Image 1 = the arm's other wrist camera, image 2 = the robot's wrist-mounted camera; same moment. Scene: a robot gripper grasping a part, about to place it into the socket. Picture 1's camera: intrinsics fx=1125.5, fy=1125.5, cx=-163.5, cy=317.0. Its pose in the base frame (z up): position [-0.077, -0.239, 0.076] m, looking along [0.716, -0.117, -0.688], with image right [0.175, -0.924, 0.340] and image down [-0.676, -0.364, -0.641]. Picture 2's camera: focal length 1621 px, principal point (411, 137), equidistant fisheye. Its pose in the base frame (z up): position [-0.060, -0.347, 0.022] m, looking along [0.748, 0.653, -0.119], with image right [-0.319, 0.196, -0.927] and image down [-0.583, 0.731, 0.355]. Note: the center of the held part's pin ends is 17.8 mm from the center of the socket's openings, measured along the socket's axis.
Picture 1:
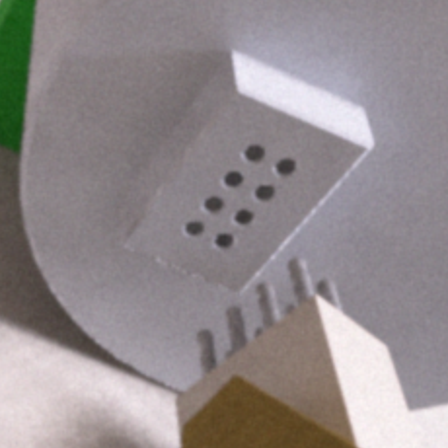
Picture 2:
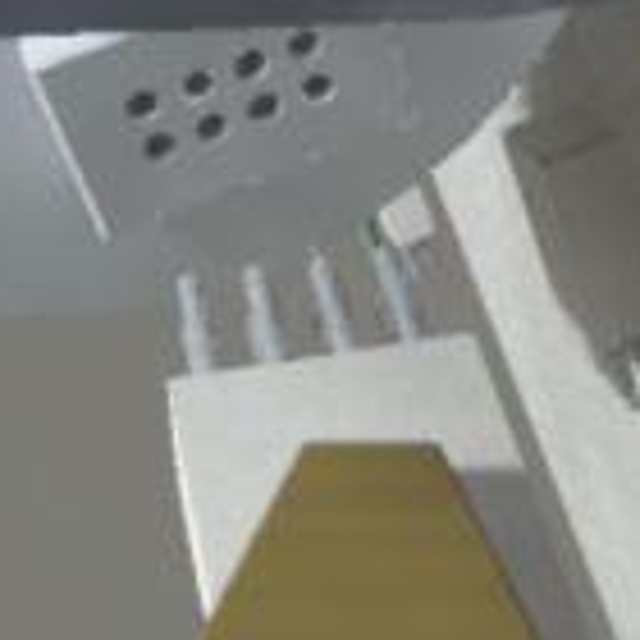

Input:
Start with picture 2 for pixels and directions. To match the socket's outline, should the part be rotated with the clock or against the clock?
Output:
against

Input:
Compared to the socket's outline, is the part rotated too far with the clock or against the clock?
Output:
with

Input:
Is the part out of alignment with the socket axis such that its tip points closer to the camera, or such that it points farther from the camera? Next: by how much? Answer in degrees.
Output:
1 degree closer

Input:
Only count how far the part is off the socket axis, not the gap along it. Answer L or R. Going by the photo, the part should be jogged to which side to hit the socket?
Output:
R

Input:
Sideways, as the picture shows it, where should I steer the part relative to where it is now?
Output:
Further right

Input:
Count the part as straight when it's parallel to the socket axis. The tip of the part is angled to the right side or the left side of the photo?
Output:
It is angled to the right side.

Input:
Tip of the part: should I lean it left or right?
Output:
Left.

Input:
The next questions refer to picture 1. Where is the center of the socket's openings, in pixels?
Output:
(238, 199)

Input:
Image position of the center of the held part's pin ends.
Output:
(263, 310)

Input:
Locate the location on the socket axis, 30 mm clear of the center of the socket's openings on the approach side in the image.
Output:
(268, 419)

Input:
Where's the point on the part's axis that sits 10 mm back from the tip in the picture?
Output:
(279, 385)

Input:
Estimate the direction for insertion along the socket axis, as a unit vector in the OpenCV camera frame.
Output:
[0.17, -0.68, 0.72]

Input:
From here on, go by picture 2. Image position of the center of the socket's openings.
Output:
(231, 97)

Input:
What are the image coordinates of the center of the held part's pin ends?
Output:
(289, 293)

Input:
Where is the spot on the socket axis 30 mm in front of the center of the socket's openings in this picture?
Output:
(379, 449)

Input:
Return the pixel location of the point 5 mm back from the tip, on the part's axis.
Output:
(308, 360)

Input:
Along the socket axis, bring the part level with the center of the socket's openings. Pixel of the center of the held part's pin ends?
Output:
(213, 103)

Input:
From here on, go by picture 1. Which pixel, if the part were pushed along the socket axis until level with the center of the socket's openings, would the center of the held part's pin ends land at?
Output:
(246, 191)

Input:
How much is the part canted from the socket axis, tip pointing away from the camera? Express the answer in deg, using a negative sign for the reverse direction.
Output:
+4

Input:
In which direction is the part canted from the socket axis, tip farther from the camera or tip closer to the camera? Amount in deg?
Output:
4 degrees farther
